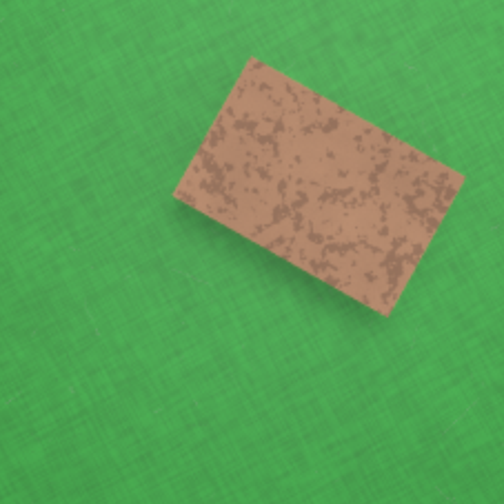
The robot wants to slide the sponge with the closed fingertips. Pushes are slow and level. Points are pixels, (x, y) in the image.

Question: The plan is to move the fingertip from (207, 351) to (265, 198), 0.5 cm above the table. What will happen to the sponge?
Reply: It slides, and turns clockwise by about 20° (seen from above).
